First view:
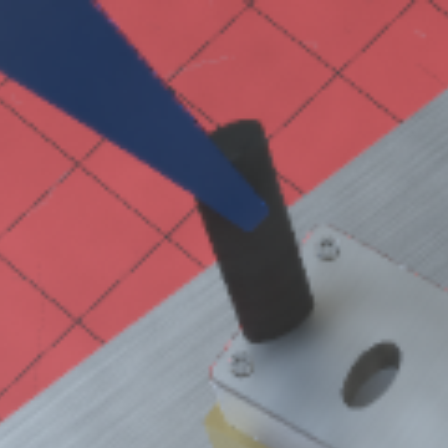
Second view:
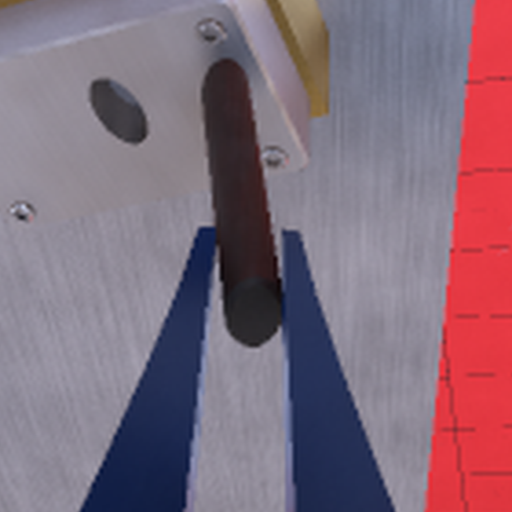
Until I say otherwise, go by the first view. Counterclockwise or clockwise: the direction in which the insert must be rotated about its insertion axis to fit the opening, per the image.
counterclockwise
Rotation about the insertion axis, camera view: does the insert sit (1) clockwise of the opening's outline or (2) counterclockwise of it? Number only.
1
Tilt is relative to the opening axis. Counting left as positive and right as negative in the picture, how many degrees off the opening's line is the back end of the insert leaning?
3°
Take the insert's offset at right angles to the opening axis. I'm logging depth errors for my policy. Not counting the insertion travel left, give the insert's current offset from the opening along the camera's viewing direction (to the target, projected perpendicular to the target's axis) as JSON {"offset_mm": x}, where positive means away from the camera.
{"offset_mm": 14.0}
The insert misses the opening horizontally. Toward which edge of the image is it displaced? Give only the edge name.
left
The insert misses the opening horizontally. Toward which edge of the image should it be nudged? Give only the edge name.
right
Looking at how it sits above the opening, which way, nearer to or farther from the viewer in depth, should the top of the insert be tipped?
Toward the viewer
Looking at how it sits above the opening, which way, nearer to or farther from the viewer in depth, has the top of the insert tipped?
Away from the viewer
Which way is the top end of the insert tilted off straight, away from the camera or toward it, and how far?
Away from the camera, 10 degrees
